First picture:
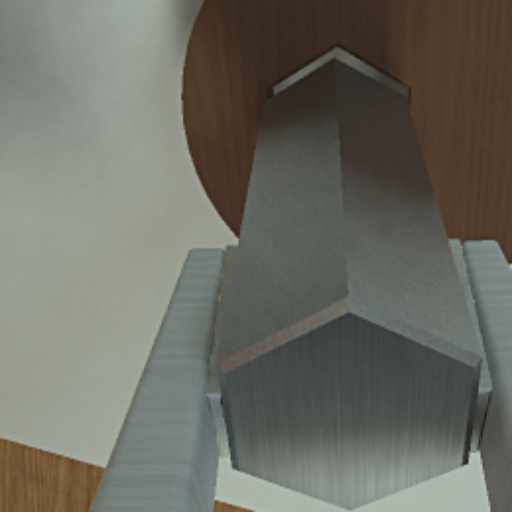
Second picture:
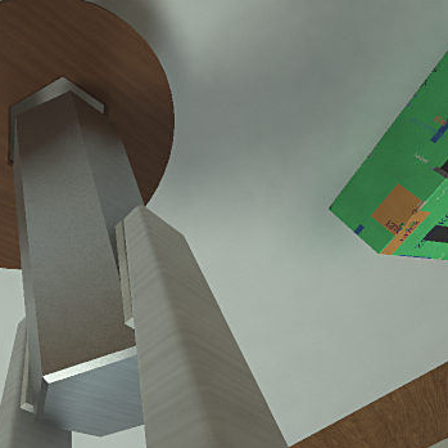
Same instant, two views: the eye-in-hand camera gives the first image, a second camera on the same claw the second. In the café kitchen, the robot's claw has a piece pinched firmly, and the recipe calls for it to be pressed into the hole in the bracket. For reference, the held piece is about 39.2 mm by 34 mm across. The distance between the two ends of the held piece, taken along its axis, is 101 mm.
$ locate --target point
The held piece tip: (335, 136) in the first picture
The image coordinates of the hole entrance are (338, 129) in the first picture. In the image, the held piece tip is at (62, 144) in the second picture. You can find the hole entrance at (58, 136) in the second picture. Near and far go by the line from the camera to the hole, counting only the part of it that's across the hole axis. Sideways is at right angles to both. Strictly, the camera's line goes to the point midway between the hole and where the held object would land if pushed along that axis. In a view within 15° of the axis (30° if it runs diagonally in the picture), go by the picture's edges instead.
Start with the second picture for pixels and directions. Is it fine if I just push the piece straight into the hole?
Not yet. Tilt the piece's tail end 9 deg right, pivoting on its tip. Then push it straight in.
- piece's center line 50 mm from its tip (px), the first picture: (340, 235)
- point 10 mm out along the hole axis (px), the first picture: (333, 141)
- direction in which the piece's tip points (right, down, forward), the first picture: [0.00, -0.59, 0.81]
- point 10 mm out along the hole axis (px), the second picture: (65, 149)
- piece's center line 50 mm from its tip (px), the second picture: (82, 241)
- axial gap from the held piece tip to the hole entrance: 6.2 mm
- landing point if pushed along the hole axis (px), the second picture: (58, 135)
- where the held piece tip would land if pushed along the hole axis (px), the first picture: (338, 129)
